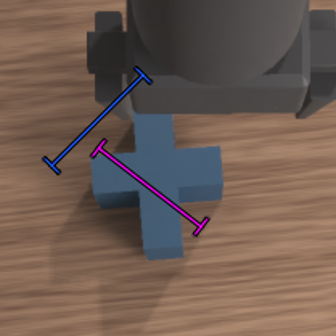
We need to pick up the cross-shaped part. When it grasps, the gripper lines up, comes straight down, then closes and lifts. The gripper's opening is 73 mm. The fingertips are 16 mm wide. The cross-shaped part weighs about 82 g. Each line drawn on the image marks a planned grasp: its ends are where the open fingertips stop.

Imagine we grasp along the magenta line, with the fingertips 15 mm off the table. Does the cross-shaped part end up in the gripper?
Yes
